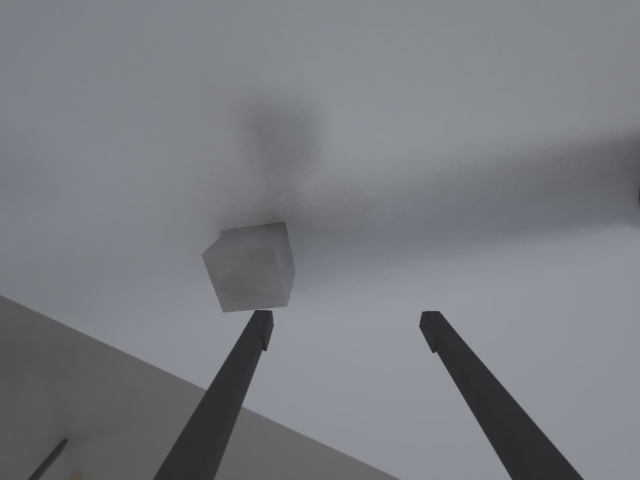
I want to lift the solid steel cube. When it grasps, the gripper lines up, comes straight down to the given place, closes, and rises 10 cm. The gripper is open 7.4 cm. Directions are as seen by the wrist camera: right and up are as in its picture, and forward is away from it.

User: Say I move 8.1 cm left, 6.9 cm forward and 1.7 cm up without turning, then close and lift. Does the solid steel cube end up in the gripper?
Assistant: No.

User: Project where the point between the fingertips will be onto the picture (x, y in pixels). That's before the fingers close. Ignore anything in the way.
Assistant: (235, 268)

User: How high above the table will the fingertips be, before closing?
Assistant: 2.3 cm

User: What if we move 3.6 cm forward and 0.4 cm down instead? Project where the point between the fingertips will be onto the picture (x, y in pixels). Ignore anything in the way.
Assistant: (339, 305)

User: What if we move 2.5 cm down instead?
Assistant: (346, 367)
